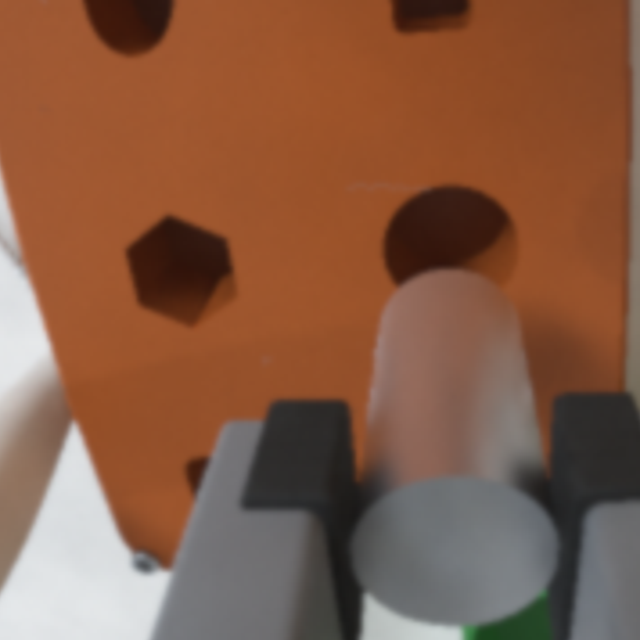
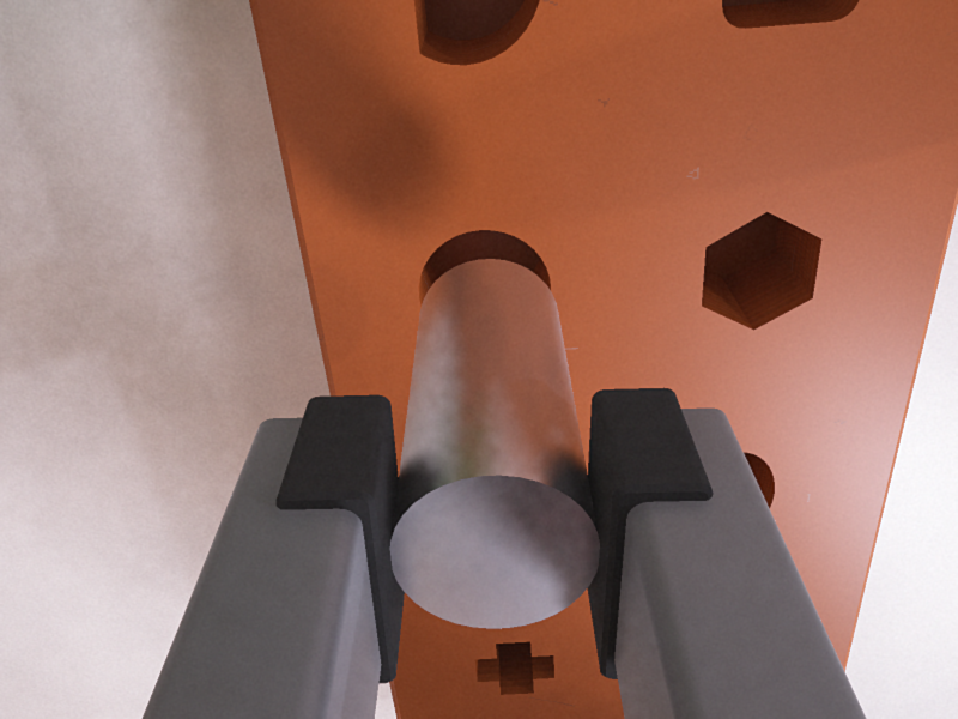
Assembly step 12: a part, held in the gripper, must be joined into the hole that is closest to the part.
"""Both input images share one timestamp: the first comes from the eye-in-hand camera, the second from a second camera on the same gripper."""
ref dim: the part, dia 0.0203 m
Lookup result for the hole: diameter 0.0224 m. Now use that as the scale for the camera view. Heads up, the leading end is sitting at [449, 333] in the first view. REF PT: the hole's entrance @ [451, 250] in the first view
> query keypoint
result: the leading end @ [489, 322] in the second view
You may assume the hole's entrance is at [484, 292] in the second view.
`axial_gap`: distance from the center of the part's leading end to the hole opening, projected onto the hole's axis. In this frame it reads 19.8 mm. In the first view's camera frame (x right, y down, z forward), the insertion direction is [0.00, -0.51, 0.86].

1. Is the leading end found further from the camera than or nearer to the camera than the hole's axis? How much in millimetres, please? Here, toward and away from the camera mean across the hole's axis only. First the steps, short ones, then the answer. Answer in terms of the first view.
The first view: leading end at [449, 333], hole at [451, 250]
The second view: leading end at [489, 322], hole at [484, 292]
Let g be the gap along the axis, d the offset away from the first view's camera, and s the offset to the right in the first view
s ≈ -0.6 mm
In the first view it looks 12.0 mm out along the axis: 0.38 g + 0.92 d + 0.01 s = 12.0
In the second view it looks 4.4 mm out along the axis: 0.44 g - 0.9 d + 0.01 s = 4.4
Solving: g = 19.9 mm, d = 4.8 mm
So: Further, 4.8 mm

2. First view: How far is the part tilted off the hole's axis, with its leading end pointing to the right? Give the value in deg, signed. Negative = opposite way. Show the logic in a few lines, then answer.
Leading end at [449, 333]
30 mm back along its center line: [452, 457]
If it were straight, that would be at [452, 459]
The difference has a component of 0.0 px to the right
At about 8.84 px/mm, that's 0.0 / 8.84 = 0.0 mm
Its tail end leans asin(0.0 / 30) = 0° that way
So: 0

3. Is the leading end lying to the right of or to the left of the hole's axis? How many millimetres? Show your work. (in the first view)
Leading end at [449, 333], hole at [451, 250]
Gap along the axis ≈ 19.8 mm
Pushed straight in, it lands at [448, 277]
Its miss has a component of 3.8 px to the left
Scale that way ≈ 6.08 px/mm
Offset = 3.8 / 6.08 = 0.6 mm
So: Left, 0.6 mm
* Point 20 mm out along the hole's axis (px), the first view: [453, 304]
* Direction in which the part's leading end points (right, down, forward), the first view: [0.00, -0.50, 0.87]
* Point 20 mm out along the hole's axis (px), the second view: [485, 352]
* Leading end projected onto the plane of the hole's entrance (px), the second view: [487, 266]

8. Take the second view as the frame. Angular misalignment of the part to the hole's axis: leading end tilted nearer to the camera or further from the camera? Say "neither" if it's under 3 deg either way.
neither

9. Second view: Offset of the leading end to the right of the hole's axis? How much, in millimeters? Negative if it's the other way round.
+0.6

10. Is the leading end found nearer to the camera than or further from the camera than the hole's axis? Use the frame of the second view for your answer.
Nearer

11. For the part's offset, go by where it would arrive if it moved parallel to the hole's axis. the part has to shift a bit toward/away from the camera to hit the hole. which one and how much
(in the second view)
away, 4.8 mm
